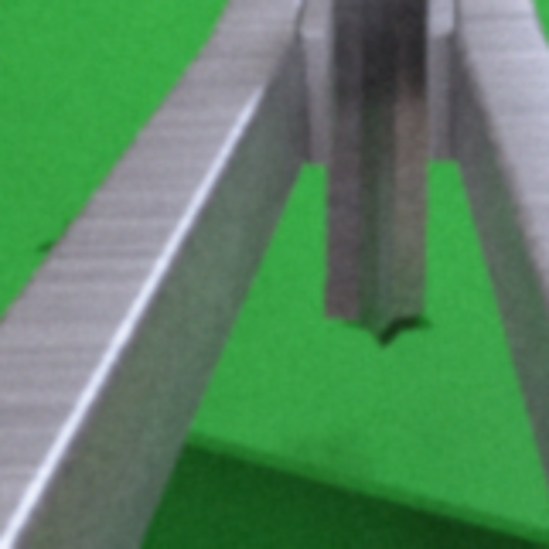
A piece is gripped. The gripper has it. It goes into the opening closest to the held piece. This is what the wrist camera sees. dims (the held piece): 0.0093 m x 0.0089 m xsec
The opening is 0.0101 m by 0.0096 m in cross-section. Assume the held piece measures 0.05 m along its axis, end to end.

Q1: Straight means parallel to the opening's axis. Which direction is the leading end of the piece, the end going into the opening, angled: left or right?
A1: left
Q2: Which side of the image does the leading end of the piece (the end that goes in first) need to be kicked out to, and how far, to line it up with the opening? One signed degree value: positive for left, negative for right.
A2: -2°
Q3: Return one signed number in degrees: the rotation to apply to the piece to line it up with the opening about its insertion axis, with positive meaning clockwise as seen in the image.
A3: 10
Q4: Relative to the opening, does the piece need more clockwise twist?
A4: Yes.
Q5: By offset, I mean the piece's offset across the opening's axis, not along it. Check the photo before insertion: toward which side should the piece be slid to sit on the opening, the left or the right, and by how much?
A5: The right, 1.4 mm
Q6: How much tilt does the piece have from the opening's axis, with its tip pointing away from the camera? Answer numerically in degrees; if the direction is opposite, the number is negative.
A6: 1
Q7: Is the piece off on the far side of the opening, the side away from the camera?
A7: No
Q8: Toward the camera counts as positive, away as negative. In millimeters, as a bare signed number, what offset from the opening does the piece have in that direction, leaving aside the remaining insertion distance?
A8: 11.4
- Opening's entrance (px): [389, 315]
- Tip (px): [374, 305]
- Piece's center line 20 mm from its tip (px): [376, 119]
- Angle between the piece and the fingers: 90°
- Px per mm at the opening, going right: 9.8
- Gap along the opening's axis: 9.7 mm
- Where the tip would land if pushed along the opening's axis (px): [376, 391]
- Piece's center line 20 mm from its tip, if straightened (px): [368, 117]
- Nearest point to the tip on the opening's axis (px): [386, 234]
